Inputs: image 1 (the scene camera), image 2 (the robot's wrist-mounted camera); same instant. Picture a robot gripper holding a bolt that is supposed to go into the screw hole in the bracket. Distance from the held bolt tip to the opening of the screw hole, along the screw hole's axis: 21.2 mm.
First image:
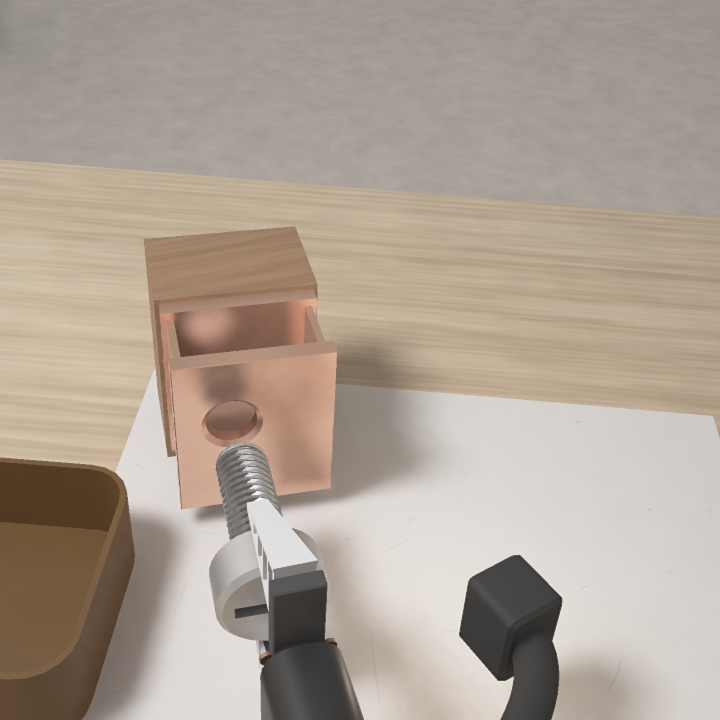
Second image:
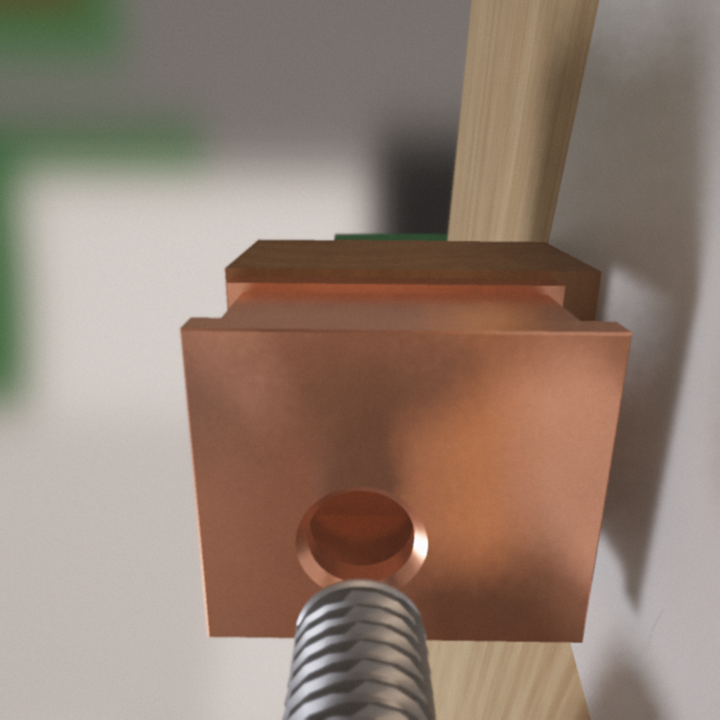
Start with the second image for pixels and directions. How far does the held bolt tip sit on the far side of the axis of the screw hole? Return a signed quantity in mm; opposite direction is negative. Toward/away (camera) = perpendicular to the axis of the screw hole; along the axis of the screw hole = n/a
0
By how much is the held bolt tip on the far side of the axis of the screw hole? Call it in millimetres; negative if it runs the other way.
0
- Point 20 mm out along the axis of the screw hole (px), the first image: [240, 458]
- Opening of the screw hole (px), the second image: [361, 544]
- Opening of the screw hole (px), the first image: [232, 424]
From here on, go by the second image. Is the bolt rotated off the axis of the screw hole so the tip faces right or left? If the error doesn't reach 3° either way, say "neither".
neither
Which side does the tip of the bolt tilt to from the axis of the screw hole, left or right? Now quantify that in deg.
0°
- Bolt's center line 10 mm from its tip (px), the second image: [359, 681]
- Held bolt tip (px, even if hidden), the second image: [360, 628]
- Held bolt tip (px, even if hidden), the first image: [240, 460]
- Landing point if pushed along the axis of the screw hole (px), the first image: [232, 424]
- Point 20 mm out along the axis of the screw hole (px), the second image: [360, 622]
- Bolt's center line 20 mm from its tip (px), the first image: [249, 498]
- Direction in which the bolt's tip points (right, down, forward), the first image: [-0.25, -0.60, 0.76]
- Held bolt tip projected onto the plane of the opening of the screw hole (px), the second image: [361, 544]
